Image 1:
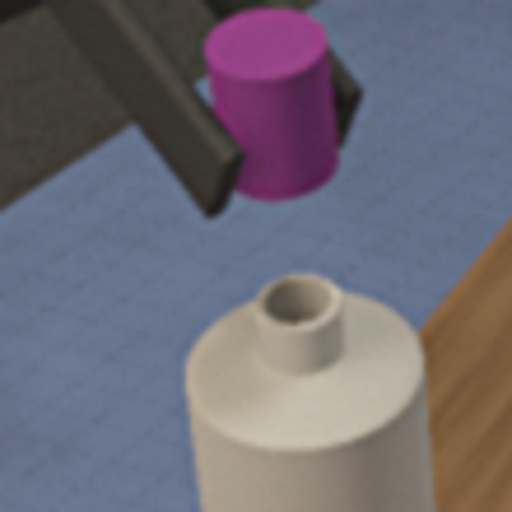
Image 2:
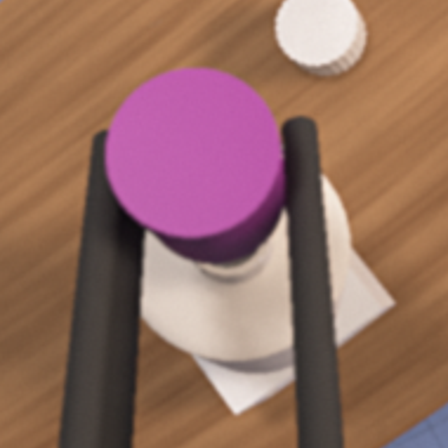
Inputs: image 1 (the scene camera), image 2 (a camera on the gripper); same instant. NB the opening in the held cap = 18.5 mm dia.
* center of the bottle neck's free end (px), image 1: (298, 301)
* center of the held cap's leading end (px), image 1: (280, 166)
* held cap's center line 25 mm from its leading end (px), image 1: (267, 58)
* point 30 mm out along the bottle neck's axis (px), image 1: (285, 180)
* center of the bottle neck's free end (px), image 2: (226, 232)
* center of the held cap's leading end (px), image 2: (213, 193)
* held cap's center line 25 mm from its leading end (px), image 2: (195, 156)
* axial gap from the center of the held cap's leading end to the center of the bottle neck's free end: 34.1 mm
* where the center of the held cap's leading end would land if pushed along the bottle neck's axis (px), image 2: (231, 231)
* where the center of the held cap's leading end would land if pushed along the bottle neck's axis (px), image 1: (294, 303)
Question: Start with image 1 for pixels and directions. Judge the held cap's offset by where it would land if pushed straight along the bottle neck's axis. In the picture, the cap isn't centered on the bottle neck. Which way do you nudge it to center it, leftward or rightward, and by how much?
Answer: Rightward, 0.8 mm
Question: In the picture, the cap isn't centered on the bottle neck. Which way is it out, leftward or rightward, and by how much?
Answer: Leftward, 0.8 mm
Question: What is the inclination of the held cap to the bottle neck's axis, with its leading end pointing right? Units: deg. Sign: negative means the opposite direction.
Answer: 1
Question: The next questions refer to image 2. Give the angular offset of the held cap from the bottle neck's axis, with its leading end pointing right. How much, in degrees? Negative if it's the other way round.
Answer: 0
